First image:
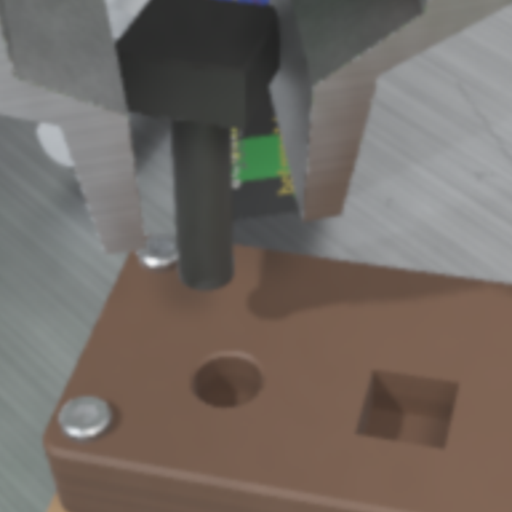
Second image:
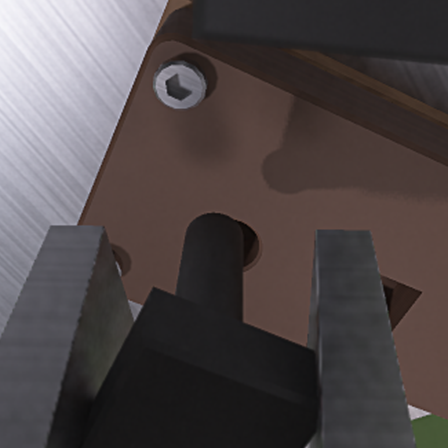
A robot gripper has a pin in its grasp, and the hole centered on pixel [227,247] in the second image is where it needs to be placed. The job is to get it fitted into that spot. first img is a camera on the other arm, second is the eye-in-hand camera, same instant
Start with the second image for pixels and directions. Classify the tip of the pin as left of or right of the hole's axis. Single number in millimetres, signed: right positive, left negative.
-2.0
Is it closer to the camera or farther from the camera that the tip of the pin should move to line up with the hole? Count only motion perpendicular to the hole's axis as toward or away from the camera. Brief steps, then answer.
The second image: tip at [214, 238], hole at [227, 247]
The first image: tip at [206, 273], hole at [227, 378]
Let g be the gap along the axis, d the offset away from the second image's camera, and s the offset to the right in the second image
s ≈ -2.0 mm
In the second image it looks -0.8 mm out along the axis: 0.59 g + 0.81 d + 0.01 s = -0.8
In the first image it looks 13.8 mm out along the axis: 0.68 g - 0.73 d - 0.05 s = 13.8
Solving: g = 10.7 mm, d = -8.8 mm
So: farther
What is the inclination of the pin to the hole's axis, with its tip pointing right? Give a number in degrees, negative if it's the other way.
-3
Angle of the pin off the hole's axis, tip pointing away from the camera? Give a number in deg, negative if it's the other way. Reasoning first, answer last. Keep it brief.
If it were straight, the pin would be seen about 35° from end-on
It's seen about 30° from end-on
Its back end leans 35 - 30 = 5° closer to the camera, so its tip points farther from the camera
So: 5
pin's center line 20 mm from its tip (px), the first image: [201, 134]
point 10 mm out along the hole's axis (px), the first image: [222, 324]
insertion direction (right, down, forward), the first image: [0.06, 0.60, 0.80]
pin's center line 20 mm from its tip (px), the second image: [205, 341]
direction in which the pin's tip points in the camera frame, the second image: [-0.04, -0.40, 0.91]
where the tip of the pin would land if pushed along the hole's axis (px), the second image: [222, 194]
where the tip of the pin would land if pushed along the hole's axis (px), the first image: [212, 332]
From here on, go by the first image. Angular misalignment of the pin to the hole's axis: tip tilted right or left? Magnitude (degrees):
3 degrees left
